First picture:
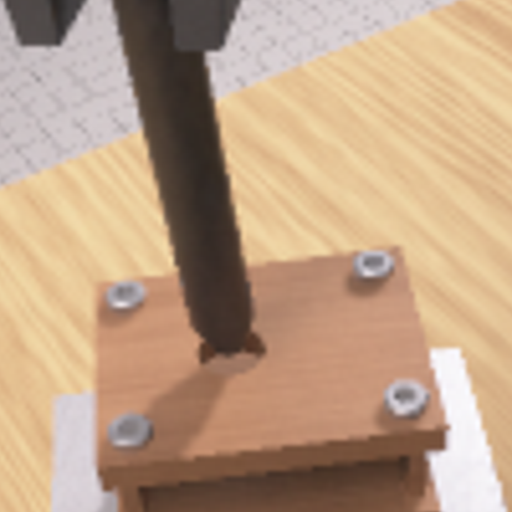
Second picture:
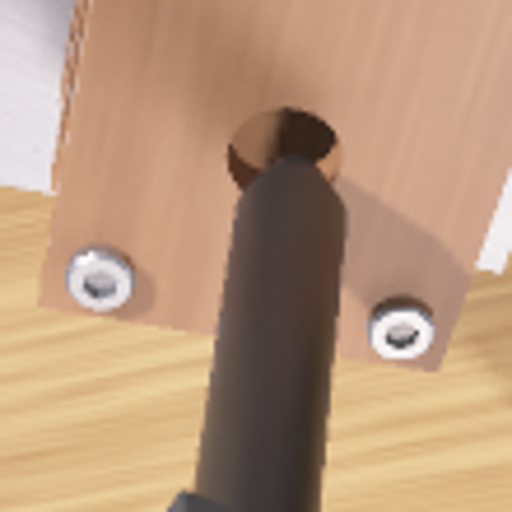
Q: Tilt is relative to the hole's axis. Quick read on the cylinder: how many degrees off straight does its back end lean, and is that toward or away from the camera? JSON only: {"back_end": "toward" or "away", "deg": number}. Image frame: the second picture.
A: {"back_end": "away", "deg": 3}
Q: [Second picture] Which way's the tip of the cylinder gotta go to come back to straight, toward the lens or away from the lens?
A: Away
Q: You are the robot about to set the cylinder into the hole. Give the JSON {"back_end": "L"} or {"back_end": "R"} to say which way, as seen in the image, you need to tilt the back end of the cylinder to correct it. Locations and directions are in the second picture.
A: {"back_end": "R"}
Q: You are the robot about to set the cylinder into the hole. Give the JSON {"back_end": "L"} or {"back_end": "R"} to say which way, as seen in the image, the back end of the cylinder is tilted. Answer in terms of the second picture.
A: {"back_end": "L"}
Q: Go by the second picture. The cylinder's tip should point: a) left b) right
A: a
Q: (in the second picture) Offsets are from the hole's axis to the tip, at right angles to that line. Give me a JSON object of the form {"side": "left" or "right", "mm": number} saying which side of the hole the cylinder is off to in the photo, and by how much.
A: {"side": "right", "mm": 1.0}
